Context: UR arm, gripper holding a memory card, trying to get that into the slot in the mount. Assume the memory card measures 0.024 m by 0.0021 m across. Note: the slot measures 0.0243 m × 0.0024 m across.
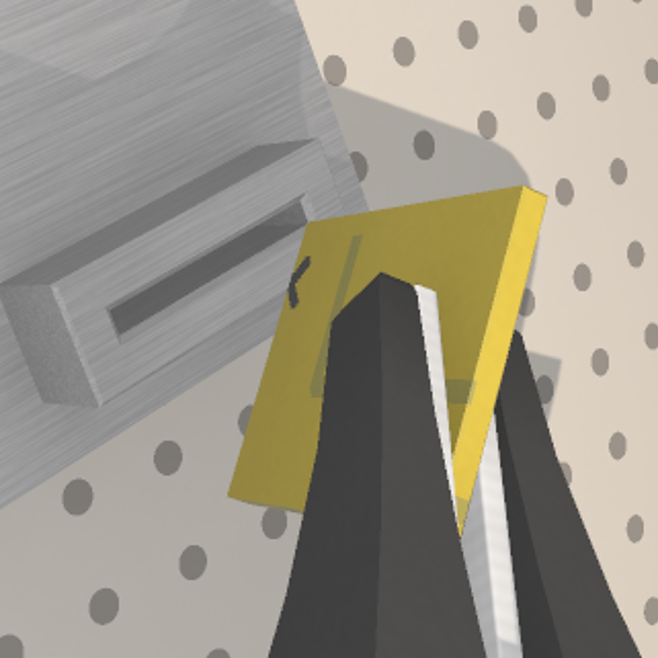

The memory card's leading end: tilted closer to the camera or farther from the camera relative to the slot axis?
farther
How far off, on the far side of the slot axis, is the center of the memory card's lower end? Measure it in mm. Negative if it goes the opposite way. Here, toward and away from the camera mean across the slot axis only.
-3.4
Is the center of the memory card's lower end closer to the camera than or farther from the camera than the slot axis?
closer
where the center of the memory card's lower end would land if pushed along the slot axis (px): [187, 356]
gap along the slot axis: 12.8 mm
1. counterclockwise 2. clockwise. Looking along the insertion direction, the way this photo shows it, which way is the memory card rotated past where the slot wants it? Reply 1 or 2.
1
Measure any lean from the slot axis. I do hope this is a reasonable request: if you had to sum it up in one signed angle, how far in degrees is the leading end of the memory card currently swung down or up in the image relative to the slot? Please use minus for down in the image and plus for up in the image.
-2°
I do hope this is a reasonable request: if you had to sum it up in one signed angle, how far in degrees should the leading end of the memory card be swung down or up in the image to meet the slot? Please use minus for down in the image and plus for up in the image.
+2°
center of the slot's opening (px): [218, 264]
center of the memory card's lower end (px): [277, 360]
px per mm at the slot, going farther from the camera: 8.7
